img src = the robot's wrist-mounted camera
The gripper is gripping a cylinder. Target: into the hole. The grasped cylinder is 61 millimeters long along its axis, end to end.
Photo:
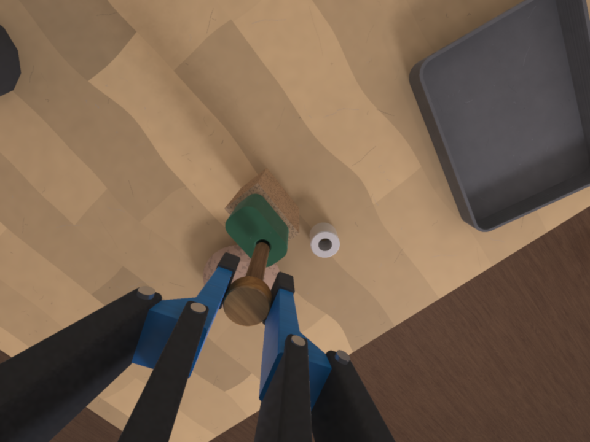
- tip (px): [262, 249]
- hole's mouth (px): [262, 246]
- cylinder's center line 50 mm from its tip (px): [250, 293]
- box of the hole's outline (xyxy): [254, 239, 270, 253]
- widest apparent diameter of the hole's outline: 15 px
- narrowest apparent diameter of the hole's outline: 14 px
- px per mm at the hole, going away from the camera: 1.4
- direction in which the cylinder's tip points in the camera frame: [0.00, -0.31, 0.95]
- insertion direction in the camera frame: [0.01, -0.34, 0.94]
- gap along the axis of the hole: 6 mm
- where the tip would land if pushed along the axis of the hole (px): [263, 245]
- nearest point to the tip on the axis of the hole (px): [261, 251]

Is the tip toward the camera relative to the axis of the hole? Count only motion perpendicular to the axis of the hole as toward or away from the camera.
yes

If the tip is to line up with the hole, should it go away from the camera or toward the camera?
away

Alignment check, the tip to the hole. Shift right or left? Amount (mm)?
0 mm

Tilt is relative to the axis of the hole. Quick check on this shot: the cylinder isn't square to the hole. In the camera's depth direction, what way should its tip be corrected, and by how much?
Toward the camera, 2°
